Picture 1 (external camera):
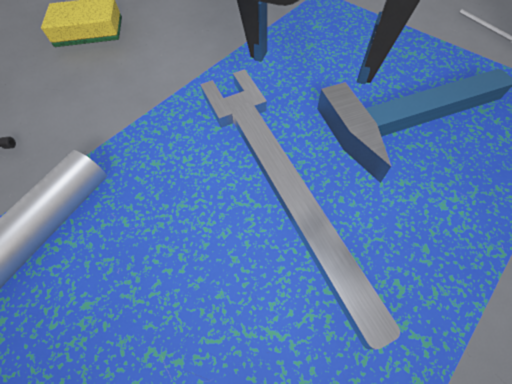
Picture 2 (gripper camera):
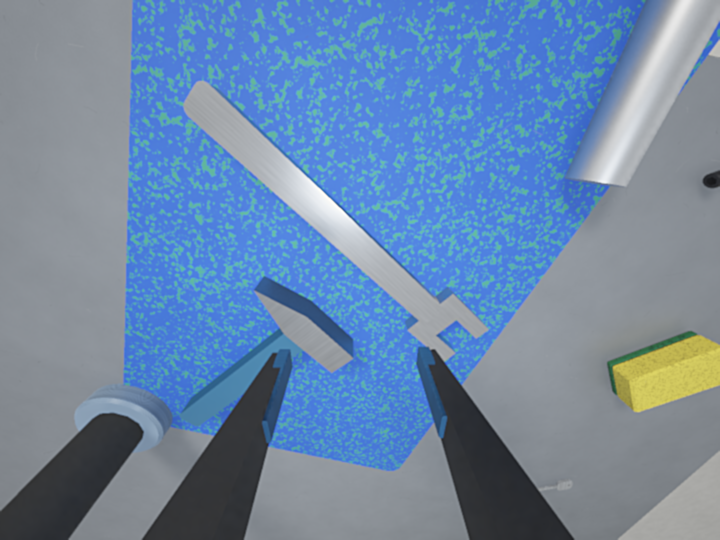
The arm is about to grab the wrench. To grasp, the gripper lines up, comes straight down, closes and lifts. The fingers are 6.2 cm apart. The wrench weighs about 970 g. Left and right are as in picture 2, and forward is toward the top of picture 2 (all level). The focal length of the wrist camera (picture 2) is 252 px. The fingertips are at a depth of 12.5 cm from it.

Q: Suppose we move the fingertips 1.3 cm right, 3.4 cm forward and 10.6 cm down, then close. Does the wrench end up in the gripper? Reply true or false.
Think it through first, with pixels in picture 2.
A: Open fingertips: (331, 232) and (406, 231)
Their height above the table: 0.7 cm
Way in: a finger hits the wrench at (330, 228).
Answer: false

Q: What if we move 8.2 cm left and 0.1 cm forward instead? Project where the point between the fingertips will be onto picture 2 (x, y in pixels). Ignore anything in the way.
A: (186, 358)

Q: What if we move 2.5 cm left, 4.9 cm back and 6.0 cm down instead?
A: (323, 350)
